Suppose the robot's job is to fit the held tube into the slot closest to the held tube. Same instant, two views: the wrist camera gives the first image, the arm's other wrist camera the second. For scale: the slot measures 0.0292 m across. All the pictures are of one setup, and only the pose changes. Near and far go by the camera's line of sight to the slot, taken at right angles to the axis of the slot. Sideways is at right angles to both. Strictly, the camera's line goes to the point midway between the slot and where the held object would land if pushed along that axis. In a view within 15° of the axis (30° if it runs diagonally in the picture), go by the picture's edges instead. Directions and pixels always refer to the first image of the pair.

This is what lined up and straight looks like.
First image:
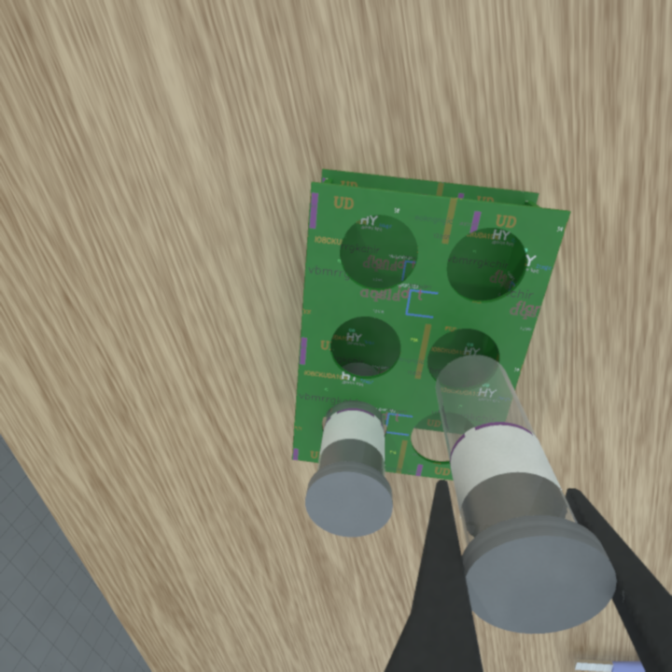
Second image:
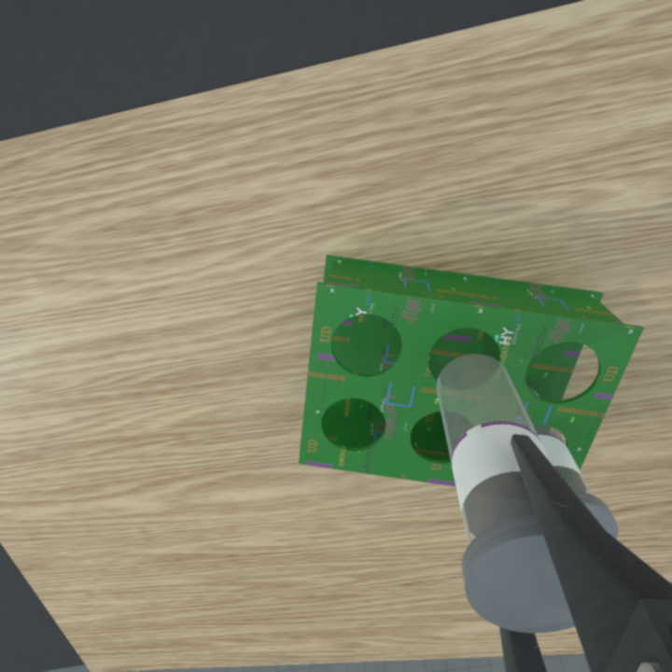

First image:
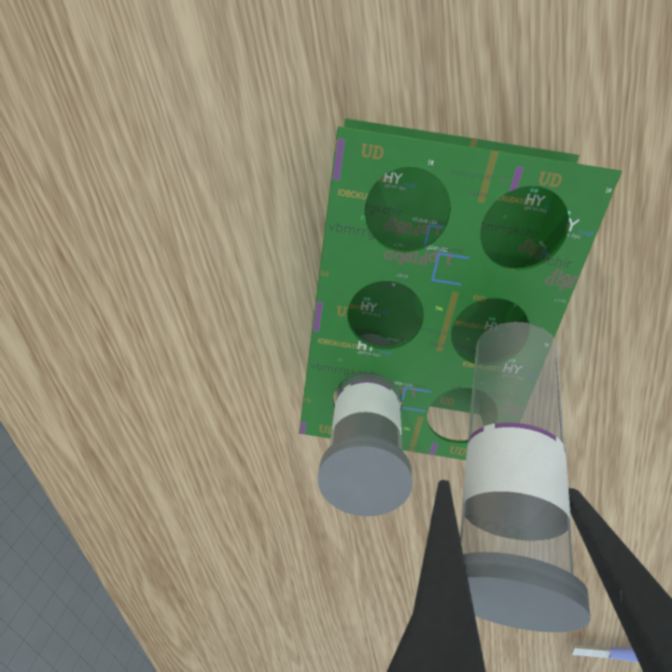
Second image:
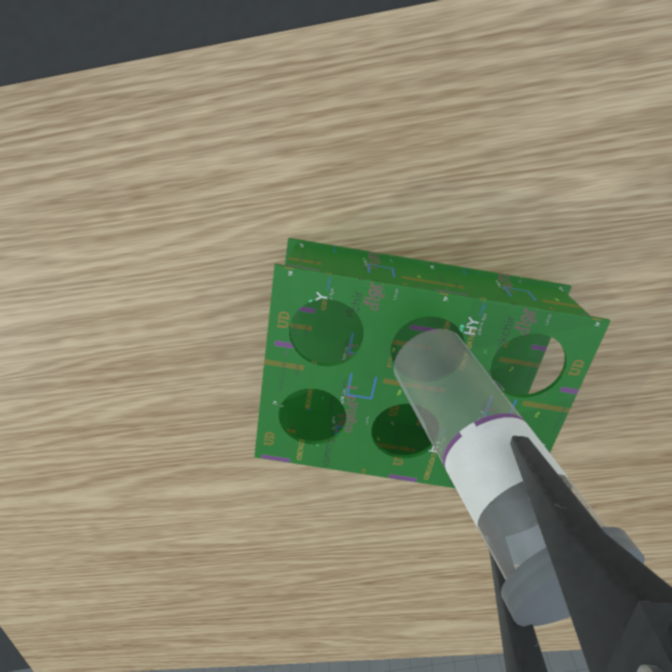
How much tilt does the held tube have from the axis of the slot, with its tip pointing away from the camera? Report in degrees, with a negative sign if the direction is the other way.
-10
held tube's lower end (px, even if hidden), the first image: x=516, y=348

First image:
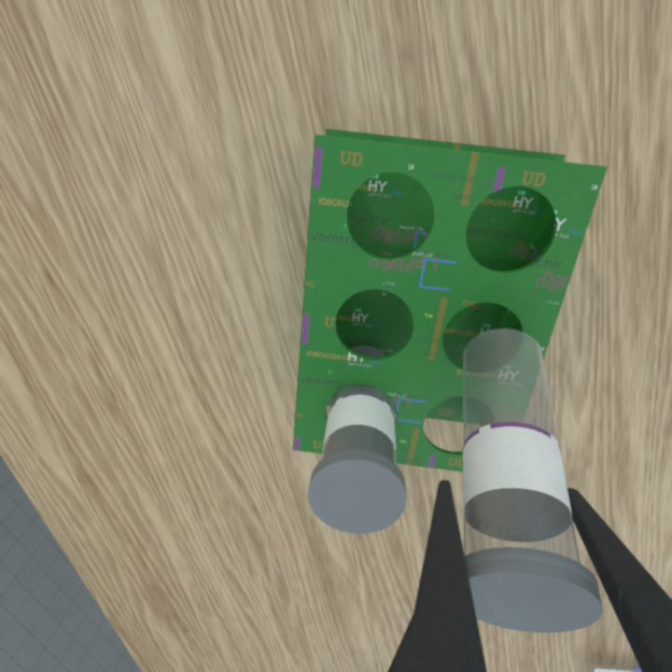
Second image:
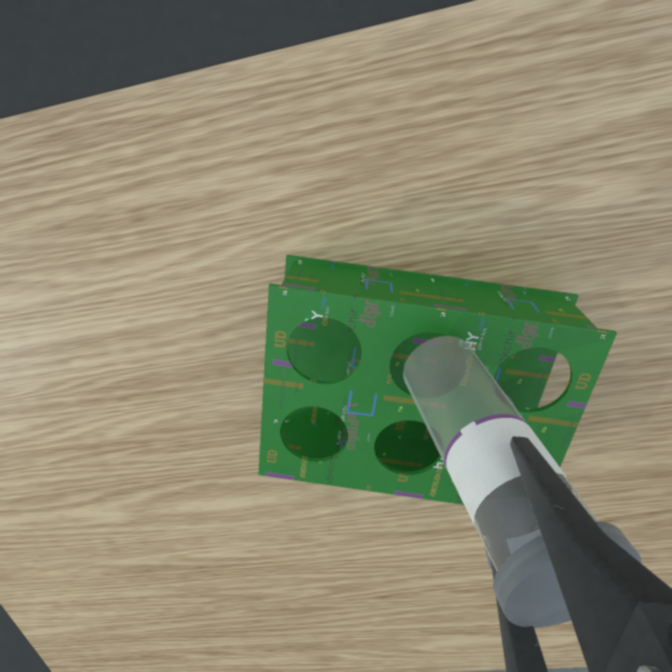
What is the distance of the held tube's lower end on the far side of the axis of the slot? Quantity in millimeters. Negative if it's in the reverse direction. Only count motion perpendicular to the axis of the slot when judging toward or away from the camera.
4.6
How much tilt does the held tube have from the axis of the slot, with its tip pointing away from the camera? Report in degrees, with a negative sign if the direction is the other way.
-10
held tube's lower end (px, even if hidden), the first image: x=501, y=355

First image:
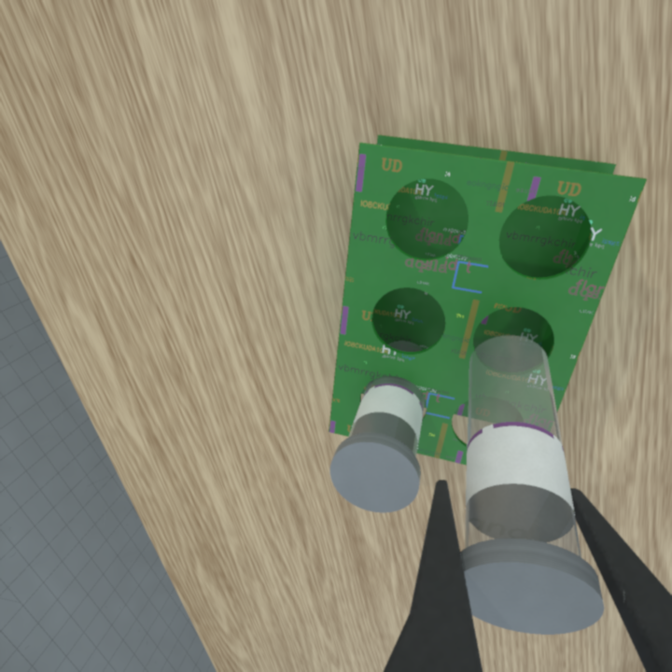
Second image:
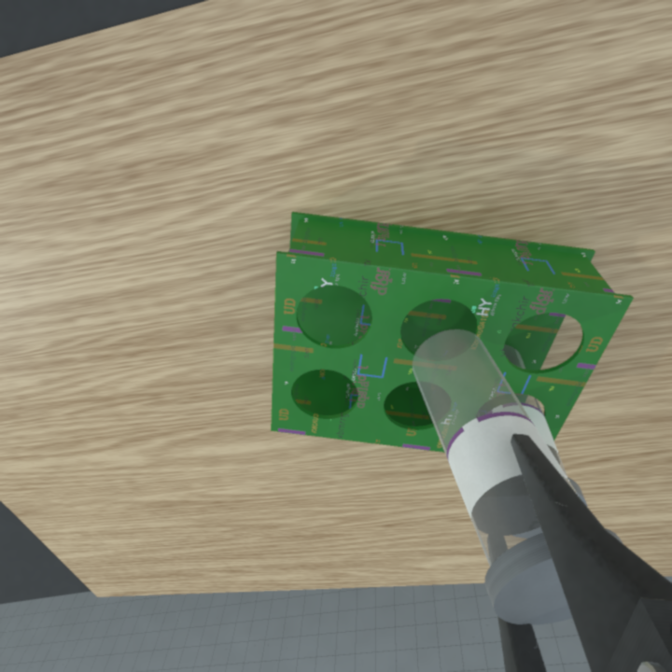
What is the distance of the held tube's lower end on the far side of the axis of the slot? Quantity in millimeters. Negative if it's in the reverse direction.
1.4
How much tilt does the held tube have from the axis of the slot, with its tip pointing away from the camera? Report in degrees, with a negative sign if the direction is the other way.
-11
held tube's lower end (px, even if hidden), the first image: x=507, y=363
